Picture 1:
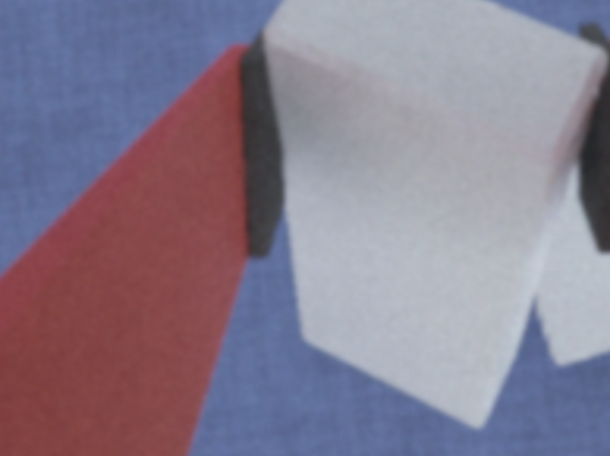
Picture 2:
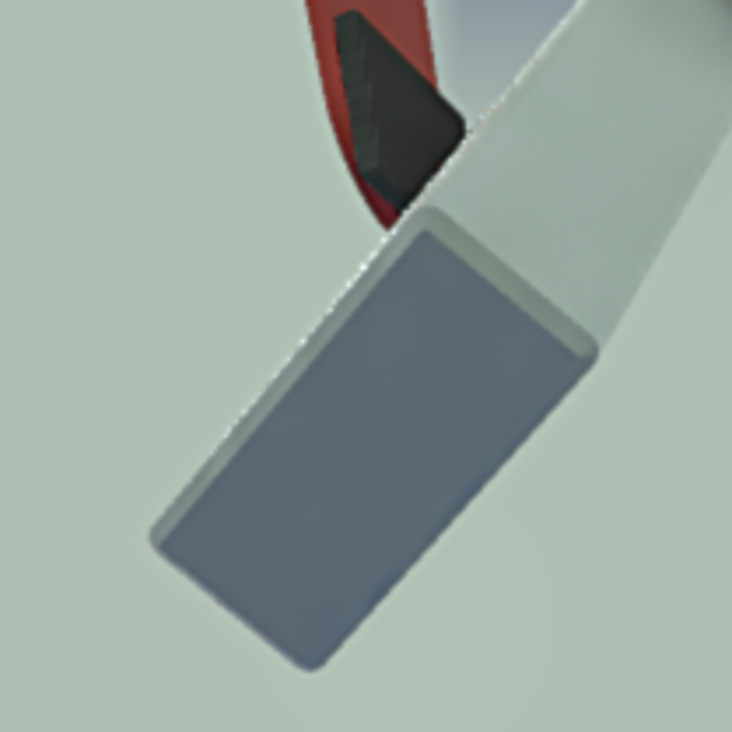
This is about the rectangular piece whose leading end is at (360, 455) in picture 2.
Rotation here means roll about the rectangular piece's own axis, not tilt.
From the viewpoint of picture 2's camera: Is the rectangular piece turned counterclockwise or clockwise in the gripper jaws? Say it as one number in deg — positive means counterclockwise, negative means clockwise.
+27
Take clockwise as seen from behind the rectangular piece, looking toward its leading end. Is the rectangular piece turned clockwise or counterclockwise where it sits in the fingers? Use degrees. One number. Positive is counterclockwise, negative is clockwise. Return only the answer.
-27
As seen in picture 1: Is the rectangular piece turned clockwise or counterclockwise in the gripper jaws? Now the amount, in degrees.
27° clockwise
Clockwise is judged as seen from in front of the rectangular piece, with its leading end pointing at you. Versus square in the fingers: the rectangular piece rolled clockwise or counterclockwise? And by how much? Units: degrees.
27° counterclockwise
